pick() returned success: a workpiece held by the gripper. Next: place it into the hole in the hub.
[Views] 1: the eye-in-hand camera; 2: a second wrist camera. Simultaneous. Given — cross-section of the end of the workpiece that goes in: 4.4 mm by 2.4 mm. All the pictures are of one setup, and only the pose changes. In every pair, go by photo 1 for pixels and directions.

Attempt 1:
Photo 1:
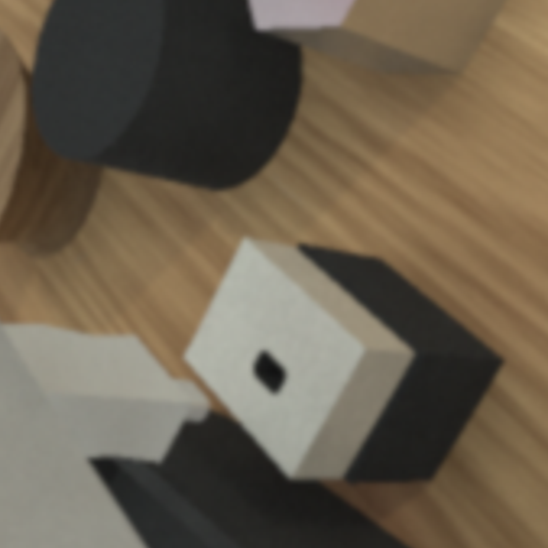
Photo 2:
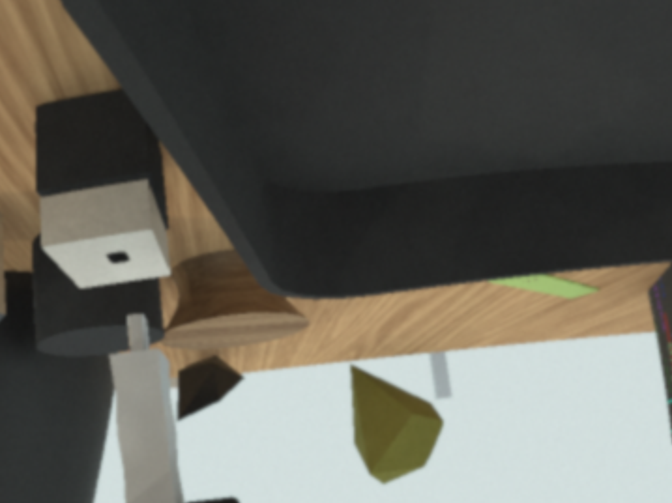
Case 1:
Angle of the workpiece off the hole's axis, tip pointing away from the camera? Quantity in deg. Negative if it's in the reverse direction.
0
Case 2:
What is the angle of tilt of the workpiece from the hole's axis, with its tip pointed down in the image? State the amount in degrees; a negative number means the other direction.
0
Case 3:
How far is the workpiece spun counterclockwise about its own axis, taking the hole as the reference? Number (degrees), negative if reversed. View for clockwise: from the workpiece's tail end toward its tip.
0
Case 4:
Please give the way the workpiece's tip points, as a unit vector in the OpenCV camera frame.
[0.84, 0.18, 0.52]

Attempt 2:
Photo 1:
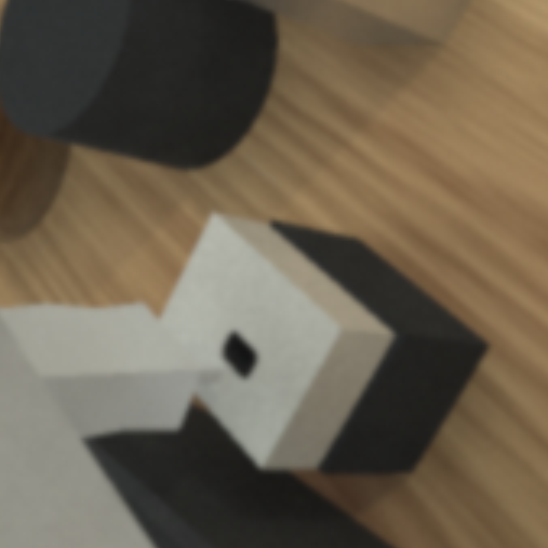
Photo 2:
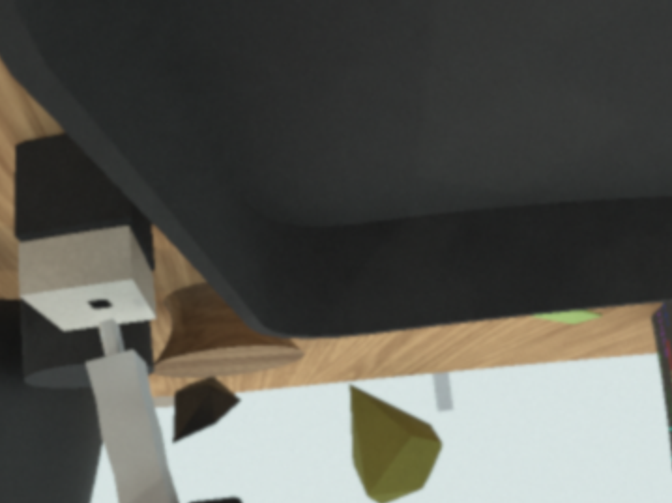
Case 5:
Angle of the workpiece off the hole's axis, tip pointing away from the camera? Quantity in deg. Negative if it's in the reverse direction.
-4
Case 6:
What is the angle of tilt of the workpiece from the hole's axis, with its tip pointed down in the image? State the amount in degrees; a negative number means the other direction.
-7
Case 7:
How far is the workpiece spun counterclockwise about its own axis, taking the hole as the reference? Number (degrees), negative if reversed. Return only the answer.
0
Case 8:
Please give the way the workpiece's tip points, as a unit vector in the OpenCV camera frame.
[0.87, 0.06, 0.48]

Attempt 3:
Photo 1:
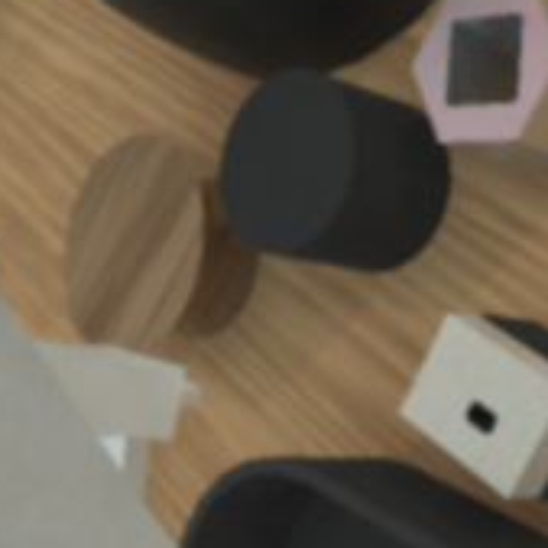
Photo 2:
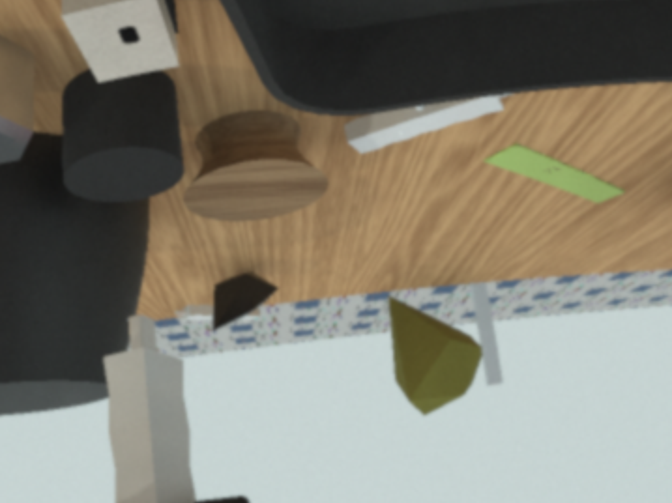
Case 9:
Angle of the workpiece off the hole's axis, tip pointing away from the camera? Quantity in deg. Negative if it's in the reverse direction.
3
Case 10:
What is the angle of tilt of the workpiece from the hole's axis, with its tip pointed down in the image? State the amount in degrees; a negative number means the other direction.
-1
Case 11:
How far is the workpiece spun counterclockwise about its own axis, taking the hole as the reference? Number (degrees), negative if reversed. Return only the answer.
19
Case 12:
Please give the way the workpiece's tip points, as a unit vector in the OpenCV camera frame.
[0.81, 0.16, 0.57]
